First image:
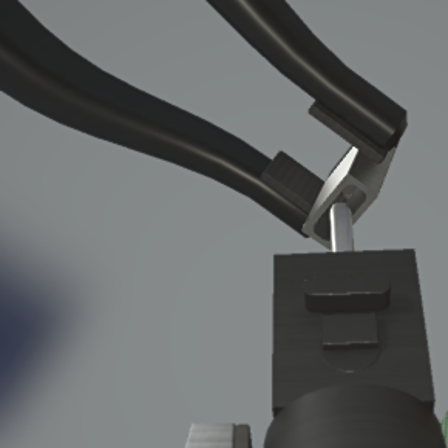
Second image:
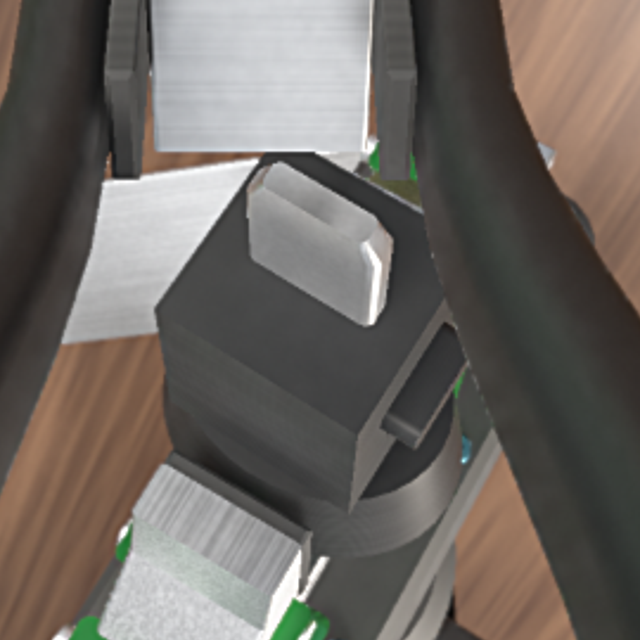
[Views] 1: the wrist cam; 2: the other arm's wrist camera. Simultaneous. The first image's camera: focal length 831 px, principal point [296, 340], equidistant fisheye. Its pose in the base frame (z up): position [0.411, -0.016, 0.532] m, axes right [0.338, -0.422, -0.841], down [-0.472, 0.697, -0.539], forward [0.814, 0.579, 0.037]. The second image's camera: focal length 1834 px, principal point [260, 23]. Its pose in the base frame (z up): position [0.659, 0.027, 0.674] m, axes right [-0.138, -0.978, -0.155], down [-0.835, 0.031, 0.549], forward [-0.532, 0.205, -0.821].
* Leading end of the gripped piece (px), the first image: [340, 225]
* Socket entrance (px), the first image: [338, 213]
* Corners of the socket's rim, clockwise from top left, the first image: [349, 181], [369, 195], [328, 243], [309, 230]
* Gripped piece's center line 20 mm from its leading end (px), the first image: [345, 303]
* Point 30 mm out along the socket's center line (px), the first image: [298, 303]
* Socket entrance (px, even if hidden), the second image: [260, 120]
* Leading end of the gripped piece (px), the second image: [320, 202]
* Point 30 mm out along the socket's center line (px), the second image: [260, 332]
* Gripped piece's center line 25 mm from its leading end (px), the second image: [316, 298]
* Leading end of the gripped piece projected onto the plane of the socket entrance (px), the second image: [322, 120]
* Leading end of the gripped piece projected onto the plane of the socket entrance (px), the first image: [353, 196]

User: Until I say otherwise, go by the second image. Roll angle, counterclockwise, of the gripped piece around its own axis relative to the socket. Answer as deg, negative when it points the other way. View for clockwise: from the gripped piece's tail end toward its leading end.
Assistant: 33

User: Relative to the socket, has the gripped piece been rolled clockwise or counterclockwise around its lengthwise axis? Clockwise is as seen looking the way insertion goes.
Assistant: Counterclockwise

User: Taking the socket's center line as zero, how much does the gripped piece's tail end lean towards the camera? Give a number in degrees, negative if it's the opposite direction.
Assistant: -19

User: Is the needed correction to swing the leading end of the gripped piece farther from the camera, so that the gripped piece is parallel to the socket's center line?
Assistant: Yes

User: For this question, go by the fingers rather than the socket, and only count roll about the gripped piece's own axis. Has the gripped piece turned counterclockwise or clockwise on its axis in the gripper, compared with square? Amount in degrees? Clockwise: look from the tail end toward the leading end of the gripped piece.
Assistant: 2° counterclockwise

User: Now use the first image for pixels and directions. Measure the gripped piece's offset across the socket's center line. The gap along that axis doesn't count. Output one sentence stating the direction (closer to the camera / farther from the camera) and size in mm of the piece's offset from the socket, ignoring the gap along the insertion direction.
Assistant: The piece is 5 mm closer to the camera.

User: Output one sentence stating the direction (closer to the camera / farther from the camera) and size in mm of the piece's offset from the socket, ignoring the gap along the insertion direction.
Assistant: The piece is 5 mm closer to the camera.
